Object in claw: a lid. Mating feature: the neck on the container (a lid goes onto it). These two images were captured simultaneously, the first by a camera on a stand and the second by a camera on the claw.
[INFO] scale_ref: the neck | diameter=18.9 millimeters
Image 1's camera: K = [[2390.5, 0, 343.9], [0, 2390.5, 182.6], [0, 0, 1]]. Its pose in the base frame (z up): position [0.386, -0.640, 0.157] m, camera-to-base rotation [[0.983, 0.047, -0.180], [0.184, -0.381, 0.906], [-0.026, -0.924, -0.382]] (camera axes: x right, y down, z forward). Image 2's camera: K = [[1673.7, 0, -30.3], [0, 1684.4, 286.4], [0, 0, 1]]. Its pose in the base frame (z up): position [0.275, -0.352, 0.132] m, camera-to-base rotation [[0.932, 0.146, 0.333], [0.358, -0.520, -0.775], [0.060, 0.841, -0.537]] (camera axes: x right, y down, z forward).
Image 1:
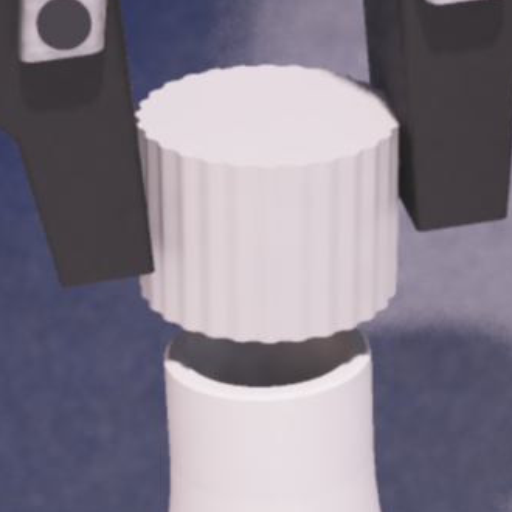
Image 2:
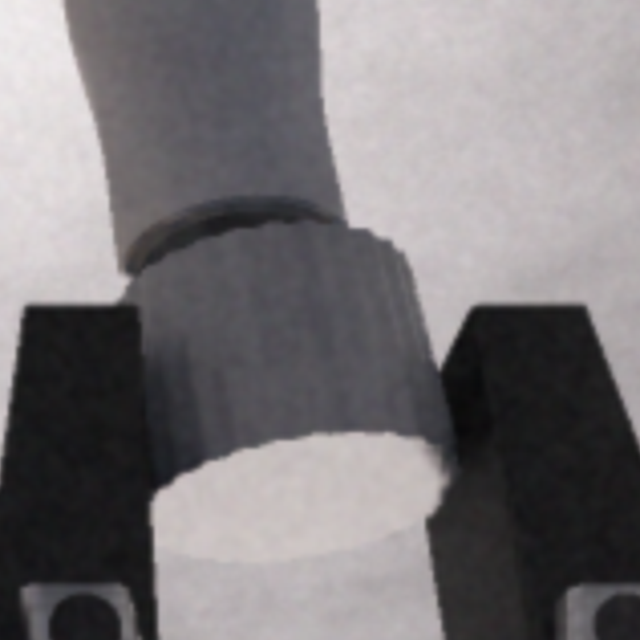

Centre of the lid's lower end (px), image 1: (268, 282)
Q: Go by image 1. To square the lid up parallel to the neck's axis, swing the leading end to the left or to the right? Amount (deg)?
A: 2 degrees right
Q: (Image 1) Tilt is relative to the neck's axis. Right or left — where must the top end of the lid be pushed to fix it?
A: It must be pushed to the left.
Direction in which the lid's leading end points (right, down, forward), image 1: [-0.01, 0.91, 0.41]
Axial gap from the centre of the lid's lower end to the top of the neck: 5 mm
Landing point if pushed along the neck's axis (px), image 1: (270, 334)
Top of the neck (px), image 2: (235, 266)
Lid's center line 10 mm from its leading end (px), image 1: (268, 183)
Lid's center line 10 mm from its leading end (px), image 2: (283, 418)
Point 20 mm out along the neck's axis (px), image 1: (258, 145)
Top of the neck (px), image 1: (267, 348)
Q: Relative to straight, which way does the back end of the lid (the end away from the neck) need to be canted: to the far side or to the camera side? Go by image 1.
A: Far side
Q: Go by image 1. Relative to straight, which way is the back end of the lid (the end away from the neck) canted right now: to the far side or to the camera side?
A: Camera side
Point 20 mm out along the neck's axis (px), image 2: (274, 491)
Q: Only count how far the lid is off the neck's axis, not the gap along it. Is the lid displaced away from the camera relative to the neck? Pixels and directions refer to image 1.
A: Yes
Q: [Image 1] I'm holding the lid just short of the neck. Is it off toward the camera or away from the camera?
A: It's off away from the camera.
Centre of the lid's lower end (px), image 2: (260, 302)
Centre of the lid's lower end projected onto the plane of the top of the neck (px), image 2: (250, 246)
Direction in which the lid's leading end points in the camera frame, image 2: [-0.09, -0.86, 0.50]
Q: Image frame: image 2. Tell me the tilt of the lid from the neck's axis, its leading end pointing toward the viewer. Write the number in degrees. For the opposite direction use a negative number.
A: 3
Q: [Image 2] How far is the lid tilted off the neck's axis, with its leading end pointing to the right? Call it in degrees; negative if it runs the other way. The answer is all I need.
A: -1
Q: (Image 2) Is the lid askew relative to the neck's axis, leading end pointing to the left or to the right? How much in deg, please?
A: 1 degree left
